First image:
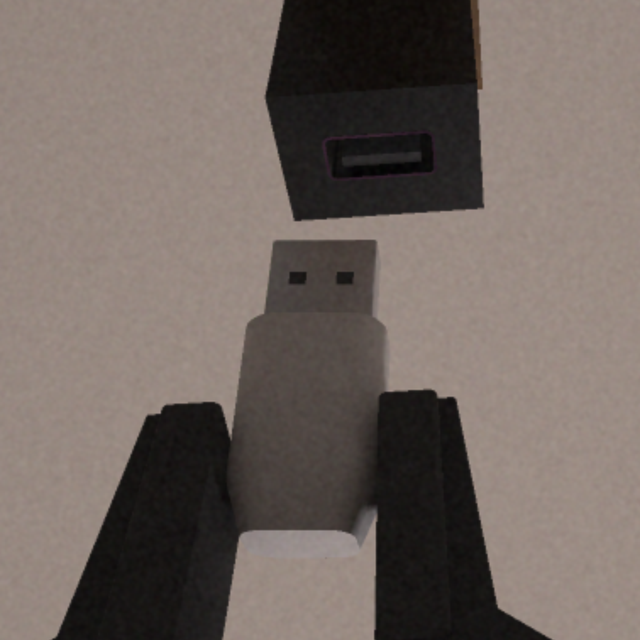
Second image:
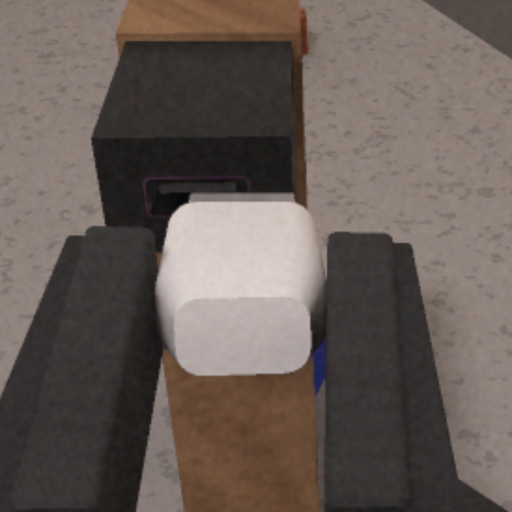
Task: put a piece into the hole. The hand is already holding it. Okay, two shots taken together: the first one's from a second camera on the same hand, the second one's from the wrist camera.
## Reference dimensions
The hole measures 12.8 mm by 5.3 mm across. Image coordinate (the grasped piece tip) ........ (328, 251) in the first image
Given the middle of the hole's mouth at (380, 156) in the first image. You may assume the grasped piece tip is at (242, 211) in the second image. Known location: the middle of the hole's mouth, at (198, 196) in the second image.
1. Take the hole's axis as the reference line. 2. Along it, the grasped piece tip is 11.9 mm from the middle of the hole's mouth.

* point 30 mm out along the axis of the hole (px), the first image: (373, 320)
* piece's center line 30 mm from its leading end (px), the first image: (306, 481)
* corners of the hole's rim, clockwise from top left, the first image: (324, 140), (431, 132), (435, 171), (331, 178)
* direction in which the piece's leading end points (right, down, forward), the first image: [0.00, -0.89, 0.45]
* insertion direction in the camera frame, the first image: [-0.05, -0.77, 0.64]
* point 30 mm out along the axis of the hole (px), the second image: (176, 336)
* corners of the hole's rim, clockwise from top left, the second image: (144, 179), (247, 177), (249, 213), (149, 215)
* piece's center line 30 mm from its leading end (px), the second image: (243, 306)
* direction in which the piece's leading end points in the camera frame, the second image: [-0.17, -0.38, 0.91]
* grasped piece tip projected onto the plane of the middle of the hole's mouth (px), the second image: (246, 164)
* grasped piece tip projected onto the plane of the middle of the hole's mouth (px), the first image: (333, 192)
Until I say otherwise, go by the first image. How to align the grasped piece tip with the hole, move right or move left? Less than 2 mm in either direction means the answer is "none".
right
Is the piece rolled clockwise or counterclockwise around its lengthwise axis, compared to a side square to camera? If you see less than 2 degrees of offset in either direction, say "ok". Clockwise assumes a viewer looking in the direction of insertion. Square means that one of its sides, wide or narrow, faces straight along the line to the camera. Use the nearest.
counterclockwise
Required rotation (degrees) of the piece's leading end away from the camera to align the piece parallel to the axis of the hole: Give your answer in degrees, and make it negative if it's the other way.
13
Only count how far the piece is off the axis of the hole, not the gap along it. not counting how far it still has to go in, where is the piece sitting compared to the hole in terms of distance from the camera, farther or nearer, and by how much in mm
farther, 5.8 mm
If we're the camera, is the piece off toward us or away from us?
away from us
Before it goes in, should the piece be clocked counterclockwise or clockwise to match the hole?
counterclockwise
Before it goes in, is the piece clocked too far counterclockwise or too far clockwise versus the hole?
clockwise
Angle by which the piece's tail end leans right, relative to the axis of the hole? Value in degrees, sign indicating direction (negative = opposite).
0
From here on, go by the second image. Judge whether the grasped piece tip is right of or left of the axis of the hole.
right
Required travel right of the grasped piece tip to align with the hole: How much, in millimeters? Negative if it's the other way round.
-5.5
